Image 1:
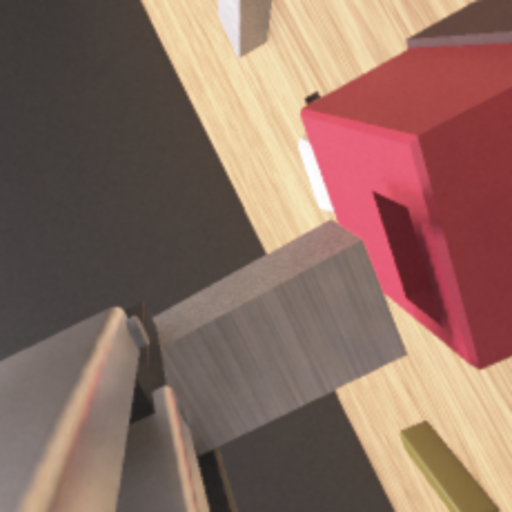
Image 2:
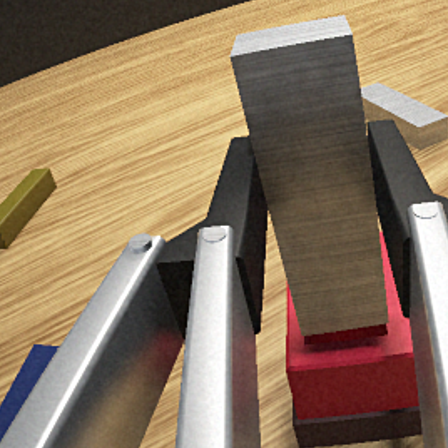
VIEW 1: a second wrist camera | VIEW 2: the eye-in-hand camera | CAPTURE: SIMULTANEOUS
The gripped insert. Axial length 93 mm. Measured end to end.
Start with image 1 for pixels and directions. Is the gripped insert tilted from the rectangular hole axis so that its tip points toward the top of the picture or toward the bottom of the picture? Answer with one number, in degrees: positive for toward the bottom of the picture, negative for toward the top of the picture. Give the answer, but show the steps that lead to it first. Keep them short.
Tip at (369, 285)
30 mm back along its center line: (241, 351)
If it were straight, that would be at (239, 346)
The difference has a component of 5.5 px toward the bottom of the picture
At about 4.42 px/mm, that's 5.5 / 4.42 = 1.2 mm
Its rear end leans asin(1.2 / 30) = 2° that way, so its tip points toward the top of the picture
Answer: -2

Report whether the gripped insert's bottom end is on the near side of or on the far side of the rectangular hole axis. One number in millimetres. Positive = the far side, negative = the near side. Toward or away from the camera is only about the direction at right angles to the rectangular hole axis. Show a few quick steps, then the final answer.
Image 1: tip at (369, 285), rectangular hole at (406, 257)
Image 2: tip at (343, 309), rectangular hole at (344, 320)
Let g be the gap along the axis, d the offset away from image 1's camera, and s the offset downward in image 1
s ≈ 1.9 mm
In image 1 it looks 8.7 mm out along the axis: 0.96 g + 0.26 d = 8.7
In image 2 it looks 3.7 mm out along the axis: 0.69 g + 0.65 d - 0.32 s = 3.7
Solving: g = 10.2 mm, d = -4.2 mm
Answer: -4.2

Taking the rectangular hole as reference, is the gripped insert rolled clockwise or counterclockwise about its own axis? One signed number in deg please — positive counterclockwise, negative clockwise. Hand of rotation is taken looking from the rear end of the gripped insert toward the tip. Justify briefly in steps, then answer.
Across its tip, its midline runs from (346, 228) to (390, 337)
Matched to the rectangular hole, that would run from (346, 228) to (389, 337)
So it's rolled about 0°
Answer: 0

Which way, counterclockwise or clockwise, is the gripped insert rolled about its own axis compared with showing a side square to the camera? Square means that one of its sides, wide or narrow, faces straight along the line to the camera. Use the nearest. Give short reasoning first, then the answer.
Across its tip, its midline runs from (346, 228) to (390, 337)
Square to the camera, that would run from (338, 227) to (400, 343)
So it's rolled about 27° clockwise
Answer: clockwise

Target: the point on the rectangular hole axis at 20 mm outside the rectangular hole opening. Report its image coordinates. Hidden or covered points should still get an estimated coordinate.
(318, 299)

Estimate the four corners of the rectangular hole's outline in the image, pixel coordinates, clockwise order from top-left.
(371, 189), (407, 207), (443, 328), (405, 298)

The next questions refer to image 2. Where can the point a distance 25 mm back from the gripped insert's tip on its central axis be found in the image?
(332, 253)

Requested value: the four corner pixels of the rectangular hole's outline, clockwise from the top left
(303, 306), (381, 297), (388, 335), (304, 344)

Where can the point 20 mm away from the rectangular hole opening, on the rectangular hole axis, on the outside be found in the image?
(339, 279)

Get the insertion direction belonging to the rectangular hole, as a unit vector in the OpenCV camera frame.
[0.15, 0.86, 0.48]

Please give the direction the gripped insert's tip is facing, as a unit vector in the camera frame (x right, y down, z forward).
[0.19, 0.85, 0.49]

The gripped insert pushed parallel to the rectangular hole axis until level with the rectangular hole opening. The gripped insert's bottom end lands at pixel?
(345, 330)

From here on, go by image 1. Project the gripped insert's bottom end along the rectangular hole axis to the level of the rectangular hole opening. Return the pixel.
(415, 263)
